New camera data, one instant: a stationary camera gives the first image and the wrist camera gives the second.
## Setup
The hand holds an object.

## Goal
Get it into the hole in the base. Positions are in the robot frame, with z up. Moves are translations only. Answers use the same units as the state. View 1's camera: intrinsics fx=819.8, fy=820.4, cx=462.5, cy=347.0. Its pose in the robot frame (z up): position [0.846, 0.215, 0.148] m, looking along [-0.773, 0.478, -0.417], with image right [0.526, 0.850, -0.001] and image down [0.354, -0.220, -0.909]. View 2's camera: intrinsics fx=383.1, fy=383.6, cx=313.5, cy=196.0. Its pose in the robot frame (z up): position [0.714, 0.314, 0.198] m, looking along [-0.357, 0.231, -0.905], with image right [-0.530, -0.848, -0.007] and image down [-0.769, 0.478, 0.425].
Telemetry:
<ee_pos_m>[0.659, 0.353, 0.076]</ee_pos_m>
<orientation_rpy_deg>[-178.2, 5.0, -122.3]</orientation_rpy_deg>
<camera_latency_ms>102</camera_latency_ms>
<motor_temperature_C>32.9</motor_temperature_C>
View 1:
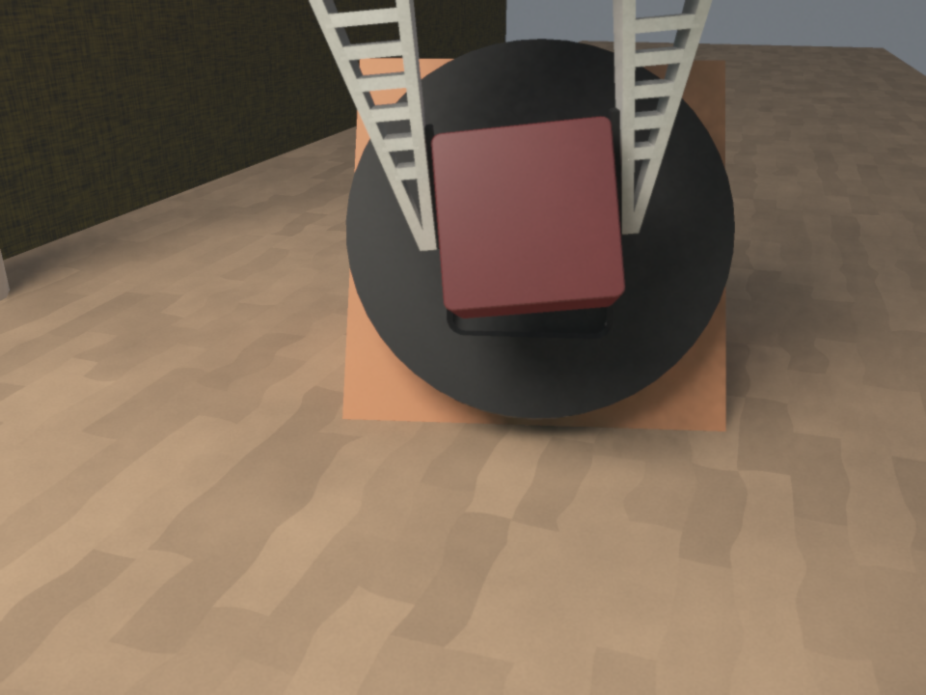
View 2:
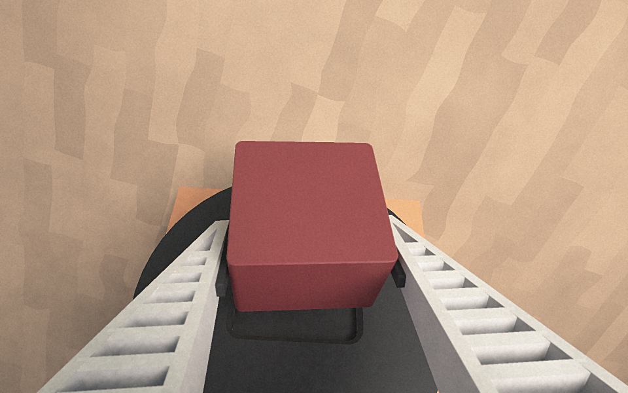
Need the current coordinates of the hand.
[0.659, 0.353, 0.076]
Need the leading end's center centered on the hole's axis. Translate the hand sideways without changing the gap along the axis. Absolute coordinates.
[0.660, 0.354, 0.076]
